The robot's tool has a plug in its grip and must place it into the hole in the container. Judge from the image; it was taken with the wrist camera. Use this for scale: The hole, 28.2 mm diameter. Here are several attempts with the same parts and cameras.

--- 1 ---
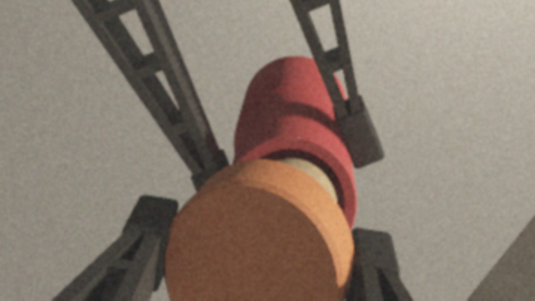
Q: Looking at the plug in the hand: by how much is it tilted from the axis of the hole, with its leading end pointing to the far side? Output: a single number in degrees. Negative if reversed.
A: +1
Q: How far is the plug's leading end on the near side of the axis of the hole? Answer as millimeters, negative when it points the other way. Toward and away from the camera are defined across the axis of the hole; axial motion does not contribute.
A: +2.4
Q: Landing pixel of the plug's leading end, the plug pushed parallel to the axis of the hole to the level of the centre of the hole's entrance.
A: [294, 193]

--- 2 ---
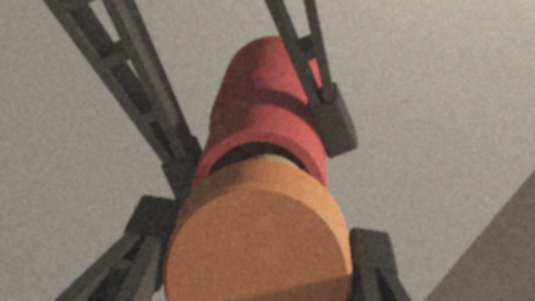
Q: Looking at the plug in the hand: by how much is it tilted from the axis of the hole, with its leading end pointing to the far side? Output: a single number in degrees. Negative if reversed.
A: +4
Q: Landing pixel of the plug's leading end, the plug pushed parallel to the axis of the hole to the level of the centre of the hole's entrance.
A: [267, 195]

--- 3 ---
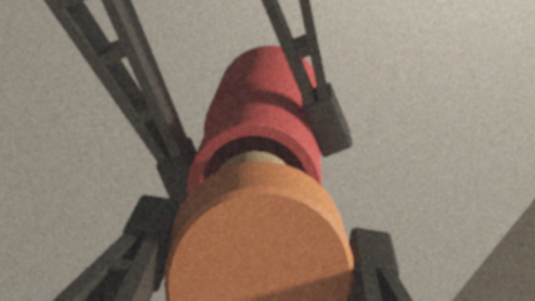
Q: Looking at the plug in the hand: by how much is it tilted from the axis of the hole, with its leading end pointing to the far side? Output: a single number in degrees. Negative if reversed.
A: -1
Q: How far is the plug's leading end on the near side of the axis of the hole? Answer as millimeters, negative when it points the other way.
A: -0.2
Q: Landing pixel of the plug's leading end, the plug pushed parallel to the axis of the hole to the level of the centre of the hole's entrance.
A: [254, 191]

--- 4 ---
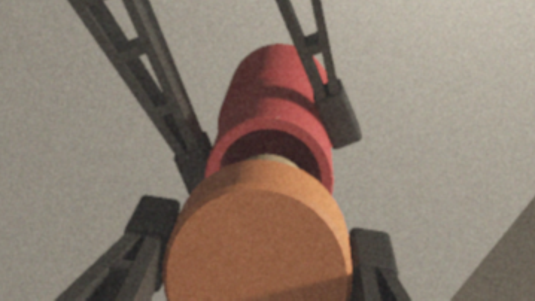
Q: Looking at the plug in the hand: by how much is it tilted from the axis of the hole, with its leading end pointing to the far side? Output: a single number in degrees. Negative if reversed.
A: 0
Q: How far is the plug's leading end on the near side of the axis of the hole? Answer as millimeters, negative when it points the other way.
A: 0.0
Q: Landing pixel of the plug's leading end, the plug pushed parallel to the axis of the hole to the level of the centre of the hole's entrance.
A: [268, 180]

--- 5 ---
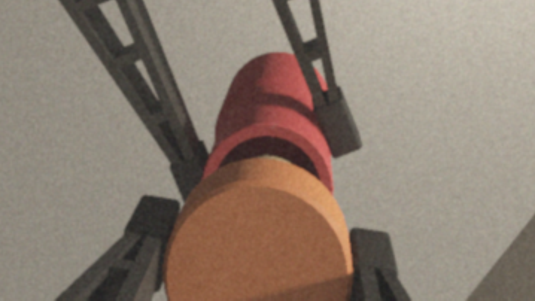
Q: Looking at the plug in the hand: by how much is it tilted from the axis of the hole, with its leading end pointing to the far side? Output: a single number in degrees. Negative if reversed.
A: 0
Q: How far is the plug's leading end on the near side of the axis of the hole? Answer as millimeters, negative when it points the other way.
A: -0.2
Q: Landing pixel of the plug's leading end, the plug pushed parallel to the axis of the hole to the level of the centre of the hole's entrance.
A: [267, 190]

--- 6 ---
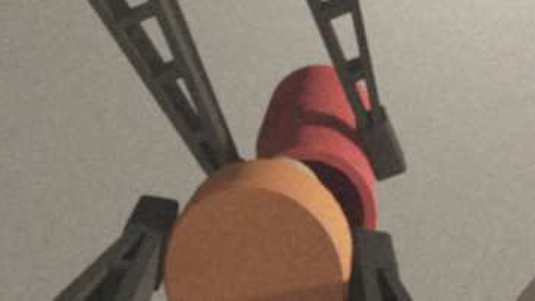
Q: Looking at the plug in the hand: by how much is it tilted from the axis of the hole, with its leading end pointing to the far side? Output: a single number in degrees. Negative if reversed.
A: 0
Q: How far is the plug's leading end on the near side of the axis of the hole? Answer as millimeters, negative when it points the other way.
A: +3.2
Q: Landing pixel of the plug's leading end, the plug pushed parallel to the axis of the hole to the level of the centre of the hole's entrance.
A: [281, 196]

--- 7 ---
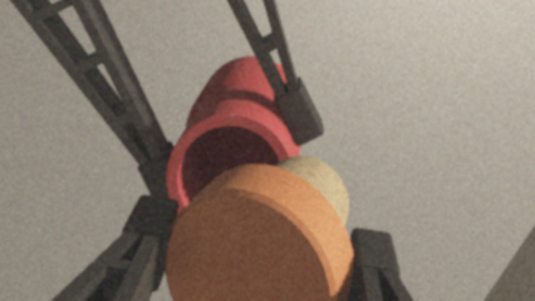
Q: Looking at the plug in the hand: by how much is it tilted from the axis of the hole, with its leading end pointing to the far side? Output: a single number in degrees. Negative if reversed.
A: -10
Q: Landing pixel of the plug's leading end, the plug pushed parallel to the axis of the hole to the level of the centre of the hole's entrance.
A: [306, 183]

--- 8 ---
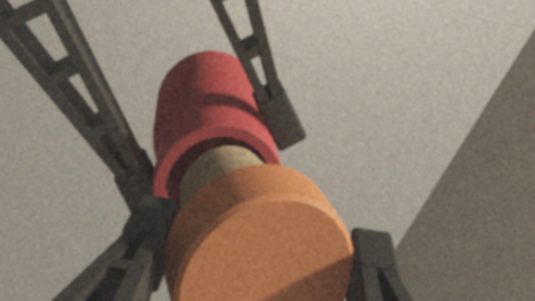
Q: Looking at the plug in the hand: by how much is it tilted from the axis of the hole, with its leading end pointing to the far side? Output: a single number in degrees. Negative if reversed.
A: -10
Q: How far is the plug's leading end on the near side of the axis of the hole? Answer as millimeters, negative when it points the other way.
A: +3.4
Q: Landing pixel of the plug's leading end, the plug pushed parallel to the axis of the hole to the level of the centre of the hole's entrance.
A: [221, 177]
